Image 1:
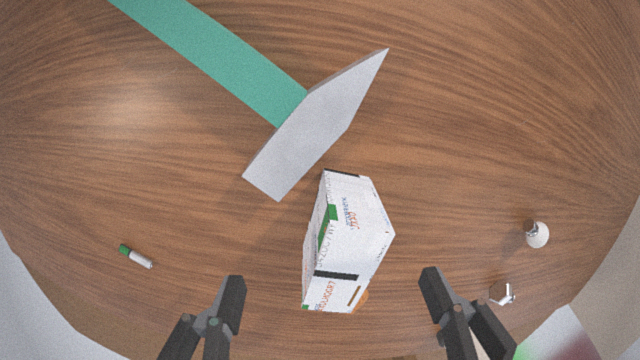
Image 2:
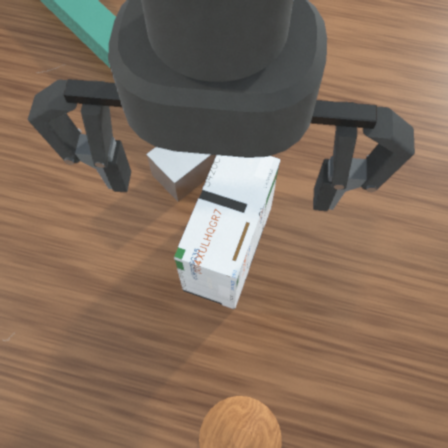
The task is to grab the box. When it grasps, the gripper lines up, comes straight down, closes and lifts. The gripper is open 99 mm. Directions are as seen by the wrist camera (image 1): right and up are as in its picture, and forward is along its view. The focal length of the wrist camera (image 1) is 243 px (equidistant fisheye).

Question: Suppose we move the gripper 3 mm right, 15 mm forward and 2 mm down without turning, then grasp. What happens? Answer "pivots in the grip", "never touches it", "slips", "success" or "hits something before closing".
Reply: success

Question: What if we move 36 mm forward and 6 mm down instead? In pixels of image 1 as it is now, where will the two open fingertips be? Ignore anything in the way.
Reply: [260, 270] and [400, 265]

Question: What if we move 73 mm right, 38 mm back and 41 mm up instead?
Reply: [406, 223] and [558, 205]

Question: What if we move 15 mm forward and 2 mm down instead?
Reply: [252, 275] and [410, 269]

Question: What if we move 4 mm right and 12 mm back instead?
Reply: [245, 292] and [433, 282]
